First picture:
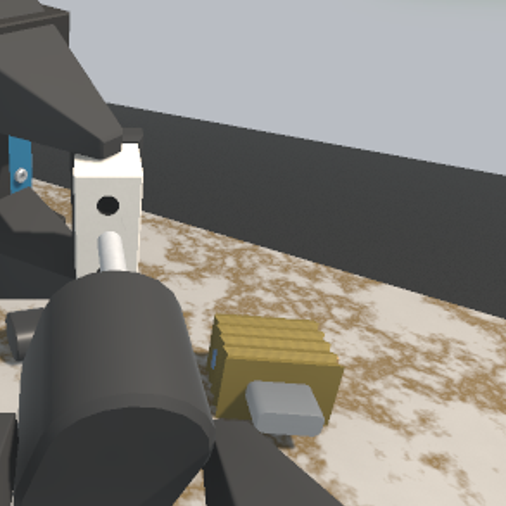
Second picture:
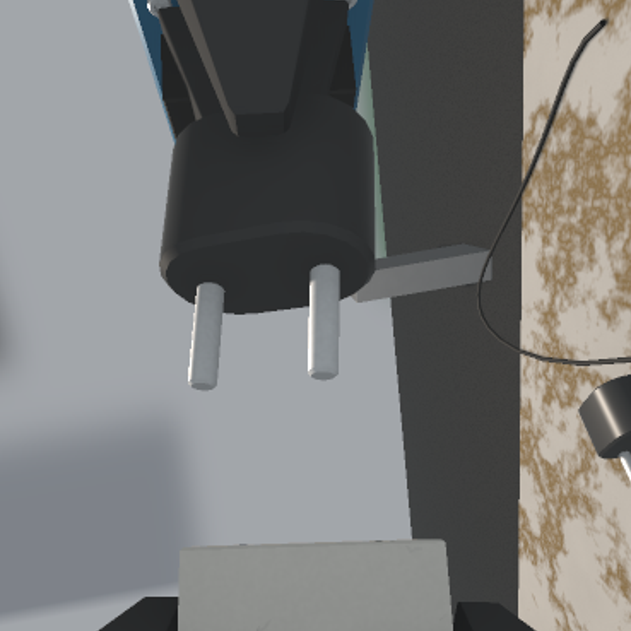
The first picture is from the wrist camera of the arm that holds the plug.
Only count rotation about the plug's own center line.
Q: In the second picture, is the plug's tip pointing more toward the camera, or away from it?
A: Toward
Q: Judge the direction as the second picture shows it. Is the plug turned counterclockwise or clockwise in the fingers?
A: Counterclockwise
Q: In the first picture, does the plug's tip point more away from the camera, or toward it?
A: Away
